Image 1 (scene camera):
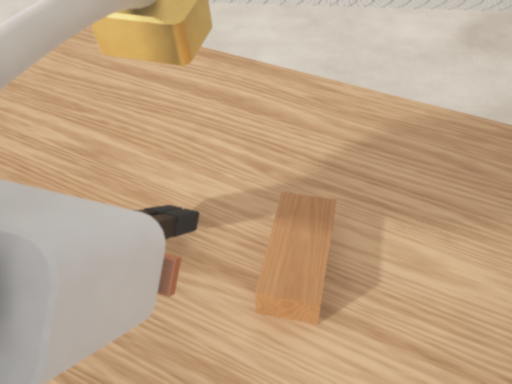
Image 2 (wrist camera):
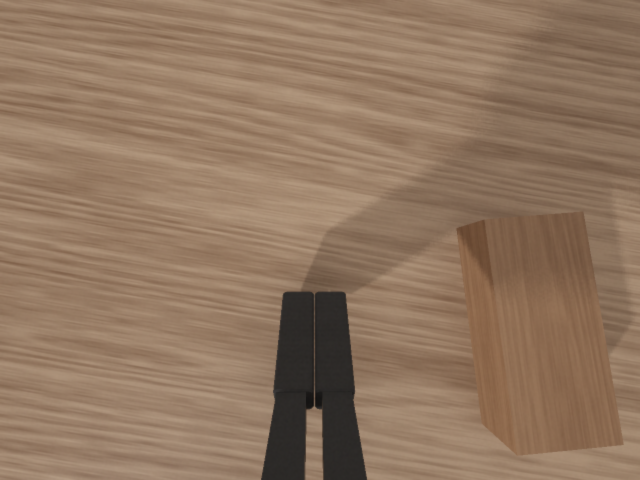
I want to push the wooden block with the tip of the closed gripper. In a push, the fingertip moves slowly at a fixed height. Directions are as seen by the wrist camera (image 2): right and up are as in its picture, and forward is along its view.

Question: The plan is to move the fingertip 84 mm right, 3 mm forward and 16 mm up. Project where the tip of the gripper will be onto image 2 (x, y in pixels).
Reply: [540, 257]

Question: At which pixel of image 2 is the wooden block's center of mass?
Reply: [529, 323]

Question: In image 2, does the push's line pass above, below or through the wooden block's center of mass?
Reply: Above it

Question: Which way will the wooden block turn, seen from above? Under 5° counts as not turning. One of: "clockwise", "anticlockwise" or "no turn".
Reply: clockwise
